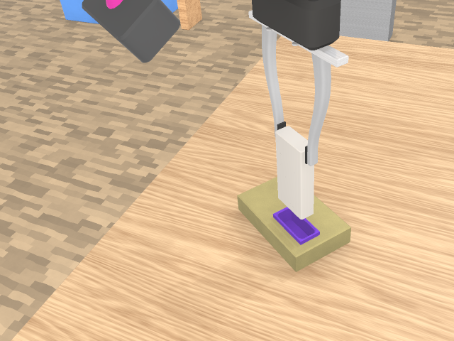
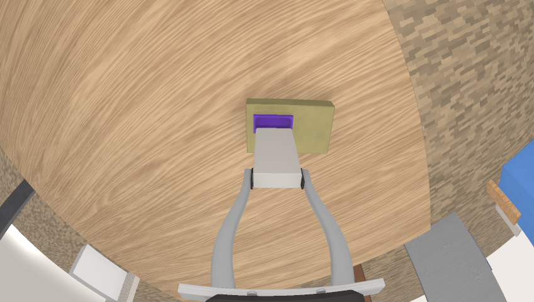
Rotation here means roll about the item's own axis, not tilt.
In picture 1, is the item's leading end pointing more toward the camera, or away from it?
away
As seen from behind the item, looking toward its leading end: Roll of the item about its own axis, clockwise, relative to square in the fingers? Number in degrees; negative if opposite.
0
